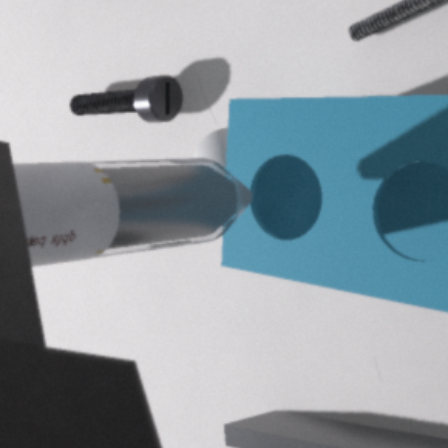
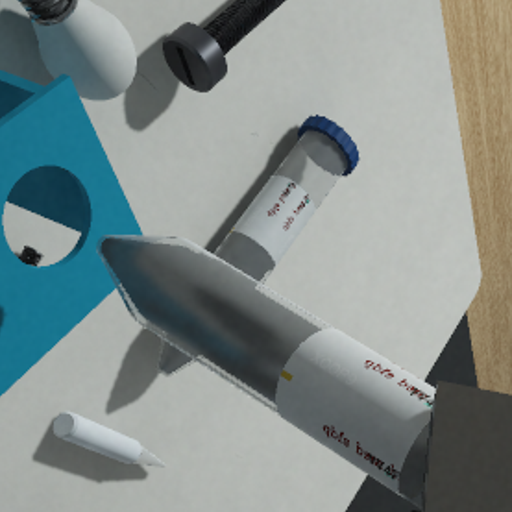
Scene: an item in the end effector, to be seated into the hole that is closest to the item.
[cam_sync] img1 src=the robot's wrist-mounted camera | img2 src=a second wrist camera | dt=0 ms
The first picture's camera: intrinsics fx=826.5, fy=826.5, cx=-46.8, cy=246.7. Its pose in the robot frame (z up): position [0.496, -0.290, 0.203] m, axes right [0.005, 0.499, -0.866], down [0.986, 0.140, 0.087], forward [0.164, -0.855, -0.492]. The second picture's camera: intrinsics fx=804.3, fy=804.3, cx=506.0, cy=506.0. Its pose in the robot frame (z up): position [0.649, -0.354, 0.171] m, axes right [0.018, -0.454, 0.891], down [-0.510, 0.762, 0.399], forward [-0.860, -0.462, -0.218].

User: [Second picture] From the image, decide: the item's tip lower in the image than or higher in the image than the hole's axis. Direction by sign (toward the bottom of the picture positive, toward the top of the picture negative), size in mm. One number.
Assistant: 0.6

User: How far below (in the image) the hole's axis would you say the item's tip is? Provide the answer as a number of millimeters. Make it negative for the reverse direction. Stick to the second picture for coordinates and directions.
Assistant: 0.6

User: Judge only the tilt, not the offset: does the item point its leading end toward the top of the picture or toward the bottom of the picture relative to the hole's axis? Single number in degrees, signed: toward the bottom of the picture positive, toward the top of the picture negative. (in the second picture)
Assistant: -8

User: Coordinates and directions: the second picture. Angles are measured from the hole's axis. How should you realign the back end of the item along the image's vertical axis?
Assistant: Tilt it up

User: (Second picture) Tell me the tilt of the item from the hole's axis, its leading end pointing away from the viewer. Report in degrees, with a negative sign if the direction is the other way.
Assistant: 4

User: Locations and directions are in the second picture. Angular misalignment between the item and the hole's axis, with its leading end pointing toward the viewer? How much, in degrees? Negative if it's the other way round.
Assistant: -4

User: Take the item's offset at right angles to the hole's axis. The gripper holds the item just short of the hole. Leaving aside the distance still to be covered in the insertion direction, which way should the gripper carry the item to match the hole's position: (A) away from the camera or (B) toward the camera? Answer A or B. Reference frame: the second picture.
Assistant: B
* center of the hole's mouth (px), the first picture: x=284, y=197
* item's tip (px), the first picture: x=243, y=196
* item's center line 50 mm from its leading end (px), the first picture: x=120, y=207
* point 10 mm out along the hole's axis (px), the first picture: x=259, y=199
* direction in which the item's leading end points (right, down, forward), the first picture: [0.78, -0.09, 0.61]
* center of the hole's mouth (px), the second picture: x=49, y=218
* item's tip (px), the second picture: x=107, y=245
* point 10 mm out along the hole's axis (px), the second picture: x=82, y=232
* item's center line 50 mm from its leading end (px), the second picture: x=267, y=346
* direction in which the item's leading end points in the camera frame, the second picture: [-0.81, -0.52, 0.27]
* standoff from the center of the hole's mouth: 16.5 mm
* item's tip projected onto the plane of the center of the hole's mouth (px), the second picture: x=52, y=222
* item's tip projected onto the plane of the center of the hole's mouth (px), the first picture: x=284, y=193
